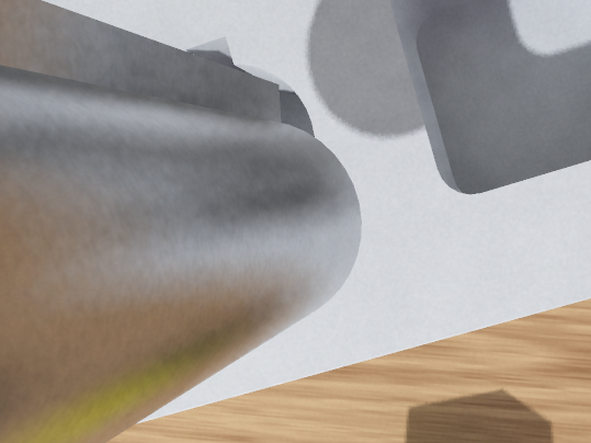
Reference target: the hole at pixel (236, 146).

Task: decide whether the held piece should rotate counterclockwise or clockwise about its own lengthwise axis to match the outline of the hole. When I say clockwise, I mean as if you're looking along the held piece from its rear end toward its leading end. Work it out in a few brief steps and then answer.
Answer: Across its leading end, its midline runs from (253, 103) to (269, 340)
Matched to the hole, that would run from (224, 108) to (297, 336)
So it's rolled about 14° clockwise
=> Counterclockwise
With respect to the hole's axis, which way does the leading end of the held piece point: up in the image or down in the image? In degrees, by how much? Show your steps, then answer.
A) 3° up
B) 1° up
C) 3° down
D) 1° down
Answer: Leading end at (261, 224)
50 mm back along its center line: (100, 253)
If it were straight, that would be at (101, 222)
The difference has a component of 30.5 px down in the image
At about 10.83 px/mm, that's 30.5 / 10.83 = 2.8 mm
Its rear end leans asin(2.8 / 50) = 3° that way, so its leading end points up in the image
=> A
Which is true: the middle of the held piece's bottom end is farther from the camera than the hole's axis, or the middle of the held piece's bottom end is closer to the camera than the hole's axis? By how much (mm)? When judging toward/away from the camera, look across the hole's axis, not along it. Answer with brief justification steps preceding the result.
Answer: Leading end at (261, 224), hole at (236, 146)
Gap along the axis ≈ 37.1 mm
Pushed straight in, it lands at (319, 224)
Its miss has a component of 93.0 px closer to the camera
Scale that way ≈ 5.18 px/mm
Offset = 93.0 / 5.18 = 18.0 mm
=> 18.0 mm closer
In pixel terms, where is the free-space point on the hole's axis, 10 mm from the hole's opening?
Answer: (218, 141)
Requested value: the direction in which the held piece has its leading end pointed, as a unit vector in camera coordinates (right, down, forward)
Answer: [0.12, -0.16, 0.98]
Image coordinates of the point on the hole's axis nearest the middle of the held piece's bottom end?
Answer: (155, 124)
